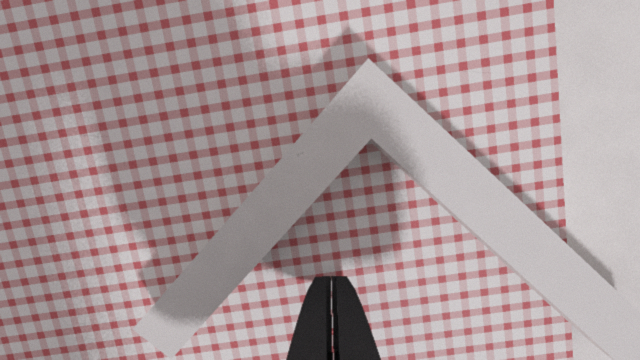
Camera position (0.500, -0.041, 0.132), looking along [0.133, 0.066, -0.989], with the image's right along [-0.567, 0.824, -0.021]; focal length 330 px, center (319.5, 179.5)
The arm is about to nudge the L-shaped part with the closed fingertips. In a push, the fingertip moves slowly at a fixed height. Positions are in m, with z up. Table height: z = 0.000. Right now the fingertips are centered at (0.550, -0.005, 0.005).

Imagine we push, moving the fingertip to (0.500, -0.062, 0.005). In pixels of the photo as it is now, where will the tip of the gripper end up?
(281, 99)

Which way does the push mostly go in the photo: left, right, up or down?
up

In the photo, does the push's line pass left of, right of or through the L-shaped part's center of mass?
Left of it

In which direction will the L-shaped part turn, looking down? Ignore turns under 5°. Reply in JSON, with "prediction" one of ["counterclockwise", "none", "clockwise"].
{"prediction": "clockwise"}
